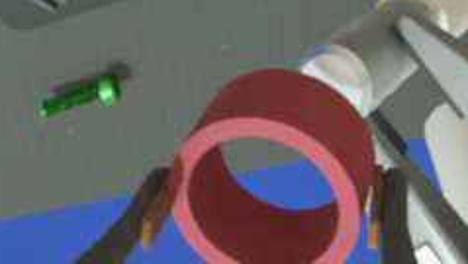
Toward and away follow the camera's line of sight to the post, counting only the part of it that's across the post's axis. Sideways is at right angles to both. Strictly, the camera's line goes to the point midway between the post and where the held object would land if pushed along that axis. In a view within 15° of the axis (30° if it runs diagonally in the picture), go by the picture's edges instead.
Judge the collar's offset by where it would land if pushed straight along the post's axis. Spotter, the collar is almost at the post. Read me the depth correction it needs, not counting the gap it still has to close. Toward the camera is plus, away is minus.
-4.2 mm

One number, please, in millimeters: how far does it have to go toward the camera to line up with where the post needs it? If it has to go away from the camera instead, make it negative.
-4.2 mm

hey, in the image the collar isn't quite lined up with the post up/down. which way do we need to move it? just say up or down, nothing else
up

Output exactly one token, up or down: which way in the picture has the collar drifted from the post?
down

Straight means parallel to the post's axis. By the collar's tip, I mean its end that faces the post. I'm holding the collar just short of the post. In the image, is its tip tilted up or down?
Up

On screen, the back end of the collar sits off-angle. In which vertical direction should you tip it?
Up

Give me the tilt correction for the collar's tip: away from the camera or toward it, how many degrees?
Toward the camera, 2°

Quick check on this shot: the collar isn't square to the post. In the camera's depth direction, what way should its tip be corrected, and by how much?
Toward the camera, 2°
